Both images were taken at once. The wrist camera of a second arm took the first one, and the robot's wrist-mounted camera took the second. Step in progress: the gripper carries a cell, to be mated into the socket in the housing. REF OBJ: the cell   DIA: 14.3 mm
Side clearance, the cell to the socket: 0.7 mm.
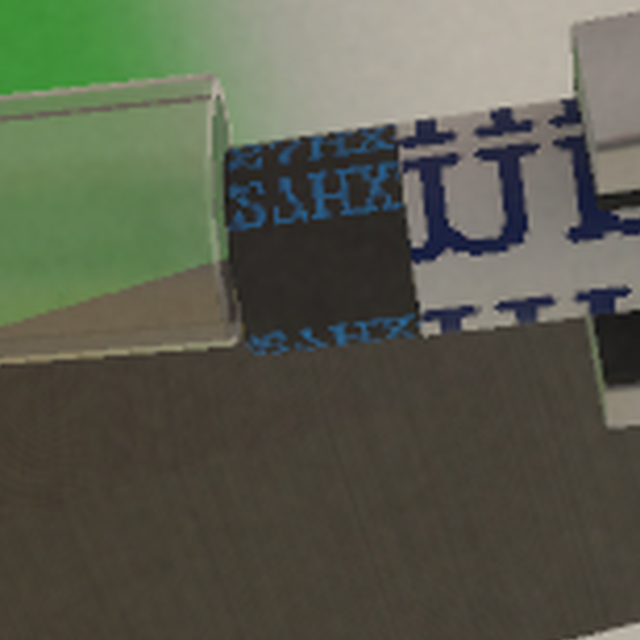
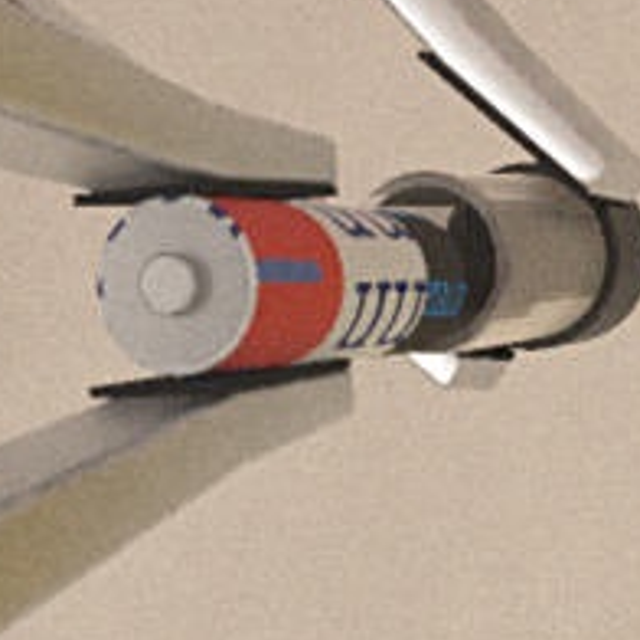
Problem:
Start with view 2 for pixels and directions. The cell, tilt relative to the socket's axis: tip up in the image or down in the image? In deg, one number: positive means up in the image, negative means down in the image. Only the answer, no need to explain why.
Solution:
-2
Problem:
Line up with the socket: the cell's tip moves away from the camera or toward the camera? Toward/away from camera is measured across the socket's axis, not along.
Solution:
Toward
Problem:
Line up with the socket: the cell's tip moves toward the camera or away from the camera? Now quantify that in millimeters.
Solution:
2.5 mm toward
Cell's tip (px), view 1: [237, 253]
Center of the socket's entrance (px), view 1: [227, 209]
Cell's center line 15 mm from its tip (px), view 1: [464, 222]
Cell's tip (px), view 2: [400, 283]
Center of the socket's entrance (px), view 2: [423, 263]
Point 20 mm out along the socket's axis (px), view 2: [341, 269]
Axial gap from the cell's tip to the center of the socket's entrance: 0.4 mm
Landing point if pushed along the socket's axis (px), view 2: [402, 283]
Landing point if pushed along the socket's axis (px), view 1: [230, 253]
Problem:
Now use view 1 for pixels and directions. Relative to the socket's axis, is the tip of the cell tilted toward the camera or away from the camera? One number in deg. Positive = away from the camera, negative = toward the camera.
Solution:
0
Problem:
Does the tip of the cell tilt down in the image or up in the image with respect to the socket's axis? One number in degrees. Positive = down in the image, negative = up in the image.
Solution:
3
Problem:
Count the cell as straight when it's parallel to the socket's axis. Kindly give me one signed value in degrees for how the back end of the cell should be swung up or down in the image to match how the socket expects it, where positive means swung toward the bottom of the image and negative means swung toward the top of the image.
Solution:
+3°
